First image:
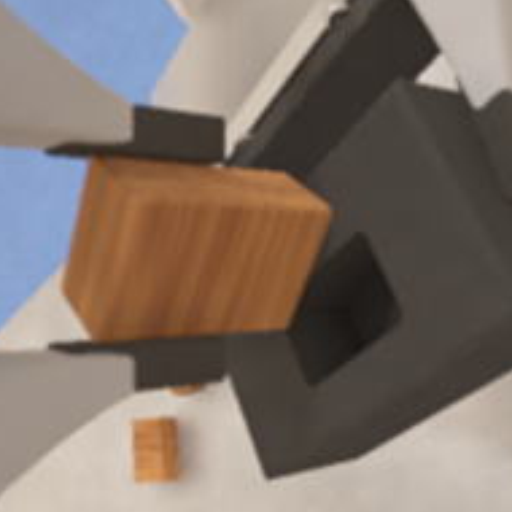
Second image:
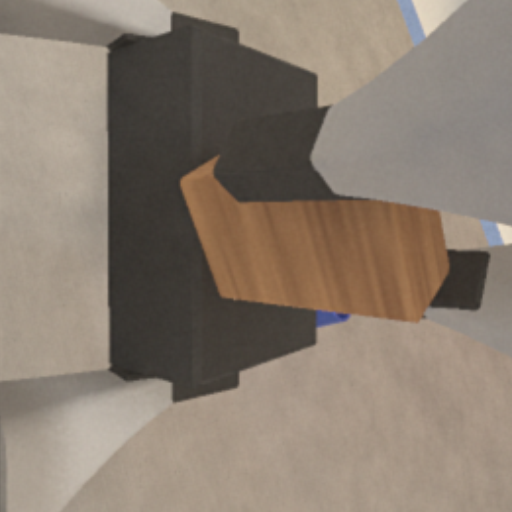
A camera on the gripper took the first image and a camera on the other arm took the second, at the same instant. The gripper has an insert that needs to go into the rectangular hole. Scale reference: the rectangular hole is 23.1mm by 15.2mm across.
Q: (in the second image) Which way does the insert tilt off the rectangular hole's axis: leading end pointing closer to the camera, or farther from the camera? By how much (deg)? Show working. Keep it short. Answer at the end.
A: Leading end at (227, 222)
30 mm back along its center line: (395, 224)
If it were straight, that would be at (395, 224)
The difference has a component of 0.0 px closer to the camera
At about 3.16 px/mm, that's 0.0 / 3.16 = 0.0 mm
Its rear end leans asin(0.0 / 30) = 0° that way
So: 0 degrees

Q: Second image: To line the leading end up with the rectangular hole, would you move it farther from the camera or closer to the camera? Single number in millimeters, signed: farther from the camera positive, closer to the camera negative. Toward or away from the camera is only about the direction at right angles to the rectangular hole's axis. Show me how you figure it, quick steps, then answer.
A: The second image: leading end at (227, 222), rectangular hole at (276, 197)
The first image: leading end at (283, 251), rectangular hole at (334, 313)
Let g be the gap along the axis, d the offset away from the second image's camera, and s the offset downward in the second image
s ≈ 4.4 mm
In the second image it looks -8.5 mm out along the axis: 0.8 g + 0.59 d - 0.02 s = -8.5
In the first image it looks -10.6 mm across the axis (down is positive): 0.88 d + 0.47 s = -10.6
Solving: g = 0.1 mm, d = -14.4 mm
So: 14.4

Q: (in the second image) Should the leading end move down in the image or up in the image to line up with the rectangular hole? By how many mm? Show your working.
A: Leading end at (227, 222), rectangular hole at (276, 197)
Gap along the axis ≈ 0.1 mm
Pushed straight in, it lands at (226, 222)
Its miss has a component of 24.6 px down in the image
Scale that way ≈ 5.54 px/mm
Offset = 24.6 / 5.54 = 4.4 mm
So: Up, 4.4 mm

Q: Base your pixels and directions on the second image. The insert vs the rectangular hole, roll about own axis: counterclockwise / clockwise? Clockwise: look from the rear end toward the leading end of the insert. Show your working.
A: Across its leading end, its midline runs from (207, 162) to (245, 277)
Matched to the rectangular hole, that would run from (227, 158) to (227, 287)
So it's rolled about 27° counterclockwise
So: Counterclockwise

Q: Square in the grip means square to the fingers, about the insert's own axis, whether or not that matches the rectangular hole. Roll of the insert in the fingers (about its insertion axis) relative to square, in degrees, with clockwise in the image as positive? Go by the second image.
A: 30°

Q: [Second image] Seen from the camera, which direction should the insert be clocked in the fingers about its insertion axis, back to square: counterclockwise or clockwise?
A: counterclockwise
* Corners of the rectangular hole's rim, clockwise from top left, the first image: (275, 307), (361, 226), (406, 319), (309, 391)
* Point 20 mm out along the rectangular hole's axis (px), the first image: (225, 319)
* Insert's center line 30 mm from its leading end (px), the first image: (116, 250)
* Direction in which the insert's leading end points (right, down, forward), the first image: [0.81, -0.03, 0.59]
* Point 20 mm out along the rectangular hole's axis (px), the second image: (373, 194)
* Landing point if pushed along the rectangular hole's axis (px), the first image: (284, 251)
